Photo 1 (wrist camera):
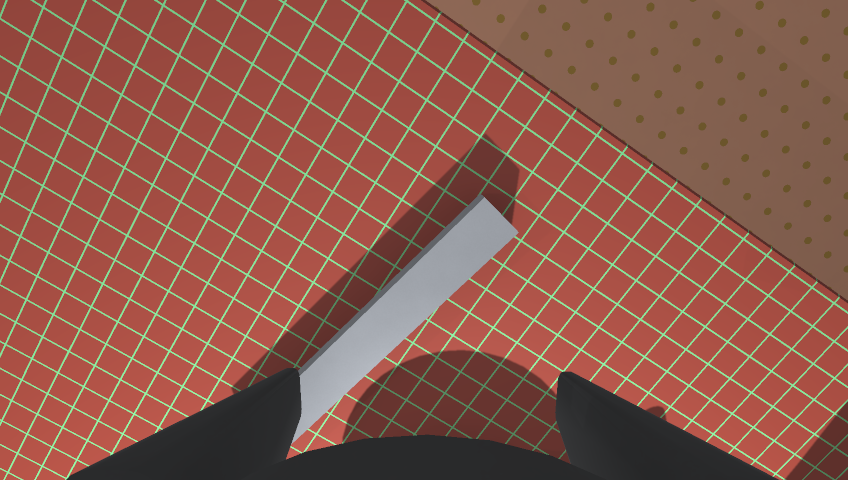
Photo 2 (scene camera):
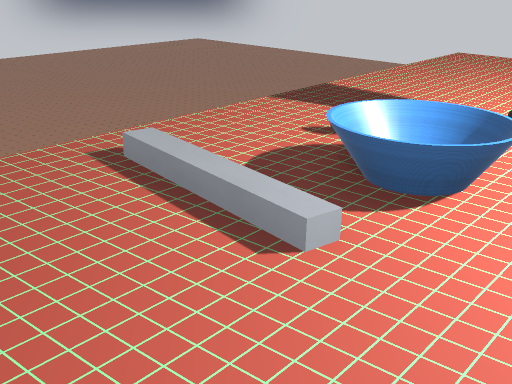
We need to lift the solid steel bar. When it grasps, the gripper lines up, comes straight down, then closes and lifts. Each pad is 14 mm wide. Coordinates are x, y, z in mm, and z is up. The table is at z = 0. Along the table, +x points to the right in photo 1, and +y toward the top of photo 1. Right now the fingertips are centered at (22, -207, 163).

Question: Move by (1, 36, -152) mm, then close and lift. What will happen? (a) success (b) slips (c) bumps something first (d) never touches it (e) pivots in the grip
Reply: c

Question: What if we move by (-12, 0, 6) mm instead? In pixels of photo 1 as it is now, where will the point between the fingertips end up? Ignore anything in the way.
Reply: (376, 407)

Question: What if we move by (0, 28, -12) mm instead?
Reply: (428, 271)

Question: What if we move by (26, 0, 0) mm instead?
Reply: (530, 394)

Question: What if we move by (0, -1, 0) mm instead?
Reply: (428, 398)

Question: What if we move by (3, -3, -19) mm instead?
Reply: (440, 366)

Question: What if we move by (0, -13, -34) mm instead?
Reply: (428, 371)

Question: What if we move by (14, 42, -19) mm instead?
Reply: (479, 215)

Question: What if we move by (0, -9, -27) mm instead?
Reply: (428, 370)
